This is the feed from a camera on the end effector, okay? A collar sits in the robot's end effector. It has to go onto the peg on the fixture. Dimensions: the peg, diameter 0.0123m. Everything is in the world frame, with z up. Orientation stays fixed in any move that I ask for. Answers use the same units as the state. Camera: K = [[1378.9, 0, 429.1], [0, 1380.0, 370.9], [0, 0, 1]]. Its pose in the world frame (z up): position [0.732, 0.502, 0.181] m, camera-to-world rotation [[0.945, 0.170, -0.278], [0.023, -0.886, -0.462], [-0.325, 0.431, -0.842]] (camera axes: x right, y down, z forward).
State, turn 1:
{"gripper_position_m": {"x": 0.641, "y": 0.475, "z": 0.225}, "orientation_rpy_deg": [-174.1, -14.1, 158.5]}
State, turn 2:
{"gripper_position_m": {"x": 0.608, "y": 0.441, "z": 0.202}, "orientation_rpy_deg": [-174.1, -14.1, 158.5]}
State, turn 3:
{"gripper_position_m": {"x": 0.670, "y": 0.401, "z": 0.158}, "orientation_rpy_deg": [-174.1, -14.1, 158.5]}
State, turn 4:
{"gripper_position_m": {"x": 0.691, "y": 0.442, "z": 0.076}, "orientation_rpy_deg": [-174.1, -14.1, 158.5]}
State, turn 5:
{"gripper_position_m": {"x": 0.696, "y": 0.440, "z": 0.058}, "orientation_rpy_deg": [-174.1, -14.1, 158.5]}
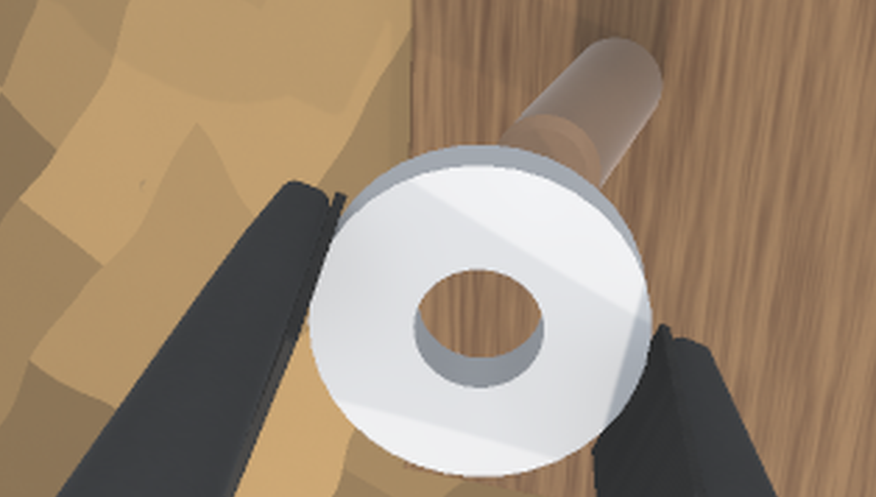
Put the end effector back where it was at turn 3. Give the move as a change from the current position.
{"x": -0.026, "y": -0.039, "z": 0.100}

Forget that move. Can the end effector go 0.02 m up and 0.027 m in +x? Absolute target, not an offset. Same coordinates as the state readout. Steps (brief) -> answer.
Now at {"x": 0.696, "y": 0.440, "z": 0.058}
Move by {"x": 0.027, "y": 0.000, "z": 0.020}
x: 0.696 + 0.027 = 0.723
y: 0.440 + 0.000 = 0.440
z: 0.058 + 0.020 = 0.078
=> {"x": 0.723, "y": 0.440, "z": 0.078}

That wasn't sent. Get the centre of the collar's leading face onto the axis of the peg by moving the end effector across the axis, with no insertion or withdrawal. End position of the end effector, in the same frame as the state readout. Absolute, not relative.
{"x": 0.698, "y": 0.450, "z": 0.058}

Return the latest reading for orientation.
[-174.1, -14.1, 158.5]
